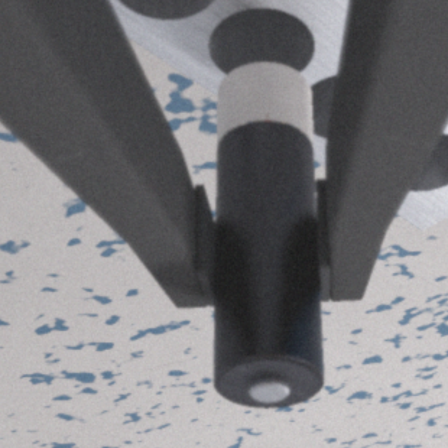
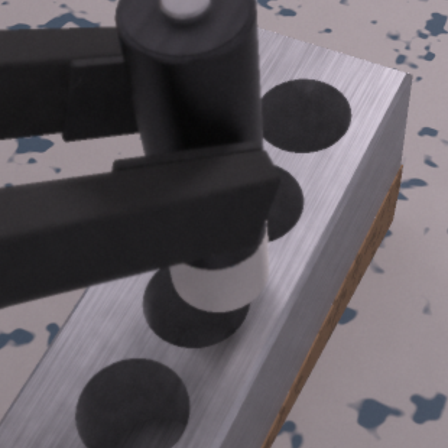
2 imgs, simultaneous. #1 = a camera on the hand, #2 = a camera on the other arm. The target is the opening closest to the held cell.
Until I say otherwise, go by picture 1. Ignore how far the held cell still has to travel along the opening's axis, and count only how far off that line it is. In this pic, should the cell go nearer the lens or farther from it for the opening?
Nearer

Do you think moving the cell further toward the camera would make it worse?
No

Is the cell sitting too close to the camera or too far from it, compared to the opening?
Too far
